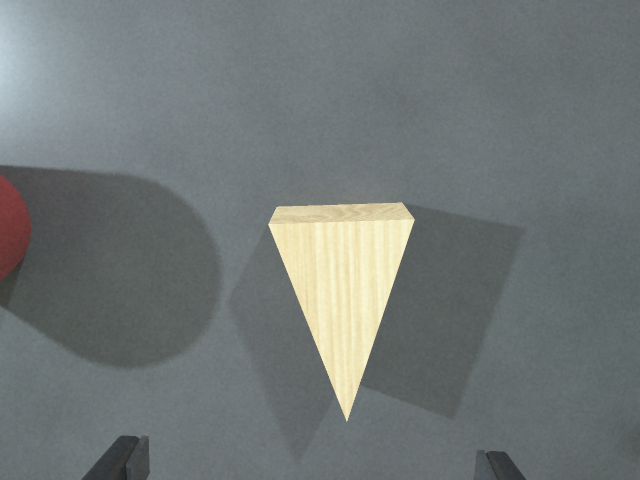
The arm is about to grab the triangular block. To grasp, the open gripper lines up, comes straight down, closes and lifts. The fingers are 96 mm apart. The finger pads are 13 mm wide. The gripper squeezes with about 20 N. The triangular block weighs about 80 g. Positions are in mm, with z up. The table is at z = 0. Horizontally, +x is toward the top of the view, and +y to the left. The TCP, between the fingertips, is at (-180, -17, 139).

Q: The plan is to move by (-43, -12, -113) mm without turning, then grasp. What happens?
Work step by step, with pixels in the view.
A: Open fingertips: (245, 396) and (436, 404)
Their height above the table: 26 mm
Way in: clear.
The fingers overlap it by 18 mm from their tips.
Width at the pads: 4 mm
Once gripped, the pads press on it about 20° from head-on.
Weight: about 80 g
Center of mass: (342, 278), 61 mm horizontally from the middle of where it's gripped
The pads can hold that.
Answer: It's held firmly, and lifts cleanly.
